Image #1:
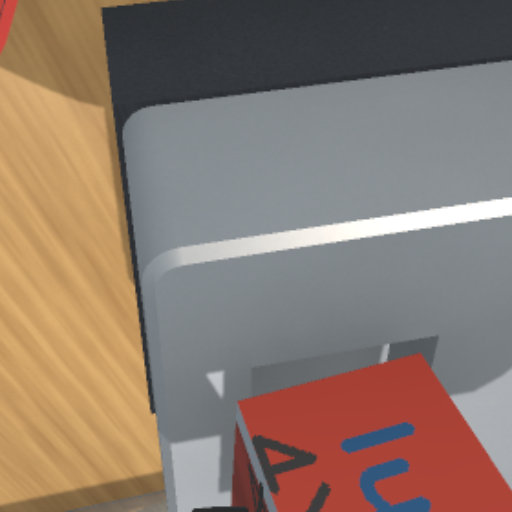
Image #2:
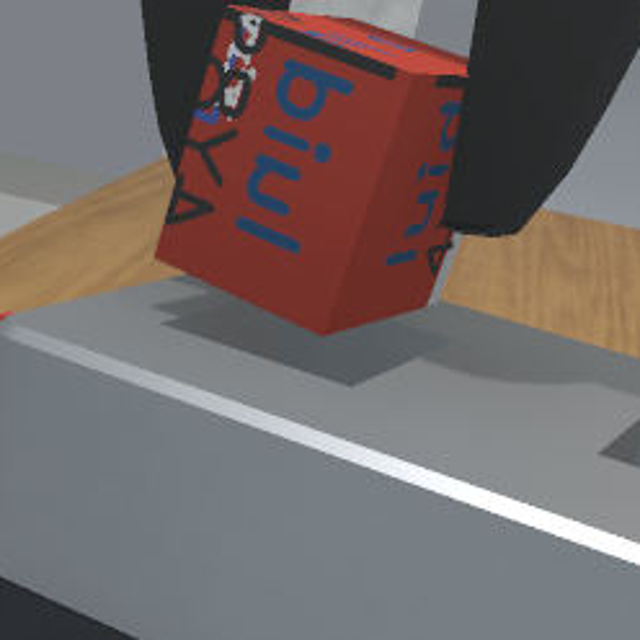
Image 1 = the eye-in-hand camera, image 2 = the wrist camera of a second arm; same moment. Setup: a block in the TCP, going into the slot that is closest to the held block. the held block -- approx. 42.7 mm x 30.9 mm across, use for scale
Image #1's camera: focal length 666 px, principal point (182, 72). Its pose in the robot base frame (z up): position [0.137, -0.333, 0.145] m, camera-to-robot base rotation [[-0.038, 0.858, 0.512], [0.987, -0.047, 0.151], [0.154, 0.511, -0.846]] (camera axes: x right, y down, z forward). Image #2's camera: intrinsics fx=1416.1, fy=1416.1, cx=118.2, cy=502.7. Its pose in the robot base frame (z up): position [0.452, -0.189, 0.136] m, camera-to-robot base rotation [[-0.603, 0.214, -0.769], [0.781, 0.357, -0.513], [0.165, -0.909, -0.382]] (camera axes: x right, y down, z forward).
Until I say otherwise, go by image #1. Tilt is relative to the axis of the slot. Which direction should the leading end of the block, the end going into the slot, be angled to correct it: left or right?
right
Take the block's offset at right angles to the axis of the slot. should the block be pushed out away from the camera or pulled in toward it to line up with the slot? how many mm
pushed out away from the camera, 5.5 mm
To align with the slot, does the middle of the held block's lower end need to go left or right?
right
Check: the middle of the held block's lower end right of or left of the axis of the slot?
left
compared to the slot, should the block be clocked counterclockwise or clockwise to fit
counterclockwise
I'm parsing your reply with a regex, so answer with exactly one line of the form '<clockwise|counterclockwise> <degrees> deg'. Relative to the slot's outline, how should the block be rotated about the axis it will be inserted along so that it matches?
counterclockwise 3 deg
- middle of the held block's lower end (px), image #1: (318, 453)
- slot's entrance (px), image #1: (337, 427)
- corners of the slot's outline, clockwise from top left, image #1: (251, 367), (439, 335), (405, 475), (250, 505)
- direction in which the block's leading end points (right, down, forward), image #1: [-0.26, -0.49, 0.83]
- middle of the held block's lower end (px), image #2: (301, 282)
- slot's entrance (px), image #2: (314, 332)
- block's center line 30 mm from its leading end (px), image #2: (362, 99)
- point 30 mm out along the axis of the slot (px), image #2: (358, 142)
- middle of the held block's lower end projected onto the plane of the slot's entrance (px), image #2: (293, 318)
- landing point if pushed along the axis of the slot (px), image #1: (306, 419)
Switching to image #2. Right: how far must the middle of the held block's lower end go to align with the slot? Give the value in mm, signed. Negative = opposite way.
3.9
